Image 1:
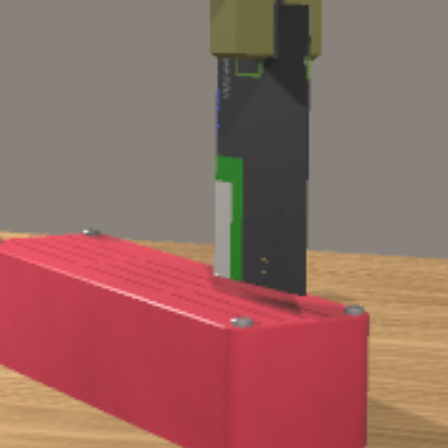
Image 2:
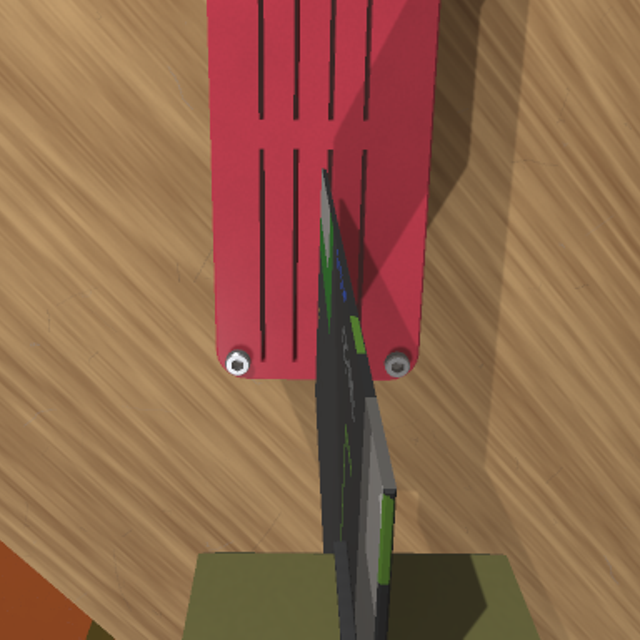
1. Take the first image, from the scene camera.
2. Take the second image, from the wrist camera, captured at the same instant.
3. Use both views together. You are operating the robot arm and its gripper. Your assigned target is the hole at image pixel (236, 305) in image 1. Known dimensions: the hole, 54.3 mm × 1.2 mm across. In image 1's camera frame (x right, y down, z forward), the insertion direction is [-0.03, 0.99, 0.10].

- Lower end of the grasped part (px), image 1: (258,285)
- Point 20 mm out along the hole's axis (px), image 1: (237,241)
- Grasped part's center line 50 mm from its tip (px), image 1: (261,122)
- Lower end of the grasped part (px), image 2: (320,284)
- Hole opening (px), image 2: (295,260)
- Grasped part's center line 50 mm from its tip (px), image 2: (335,447)
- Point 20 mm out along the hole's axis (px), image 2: (292,304)
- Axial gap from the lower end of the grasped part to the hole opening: 6.2 mm
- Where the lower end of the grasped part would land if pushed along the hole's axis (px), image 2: (319,271)
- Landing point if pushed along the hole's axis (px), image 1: (258,305)
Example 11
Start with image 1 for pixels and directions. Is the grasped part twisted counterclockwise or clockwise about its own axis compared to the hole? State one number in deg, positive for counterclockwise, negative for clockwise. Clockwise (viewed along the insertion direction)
-0.8
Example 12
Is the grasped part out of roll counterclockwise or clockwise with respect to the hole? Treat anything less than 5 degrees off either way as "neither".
neither
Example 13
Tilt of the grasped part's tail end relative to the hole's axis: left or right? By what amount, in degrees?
0.0 degrees
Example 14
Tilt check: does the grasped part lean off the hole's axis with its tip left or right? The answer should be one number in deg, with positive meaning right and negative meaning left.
0.0
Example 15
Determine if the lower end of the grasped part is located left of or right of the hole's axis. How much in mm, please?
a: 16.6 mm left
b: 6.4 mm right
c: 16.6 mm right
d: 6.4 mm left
b
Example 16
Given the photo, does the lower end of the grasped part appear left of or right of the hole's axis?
Right
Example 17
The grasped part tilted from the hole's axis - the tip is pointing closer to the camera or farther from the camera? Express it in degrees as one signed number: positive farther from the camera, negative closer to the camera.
-2.4
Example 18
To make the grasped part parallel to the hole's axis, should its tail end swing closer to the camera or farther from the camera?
Closer
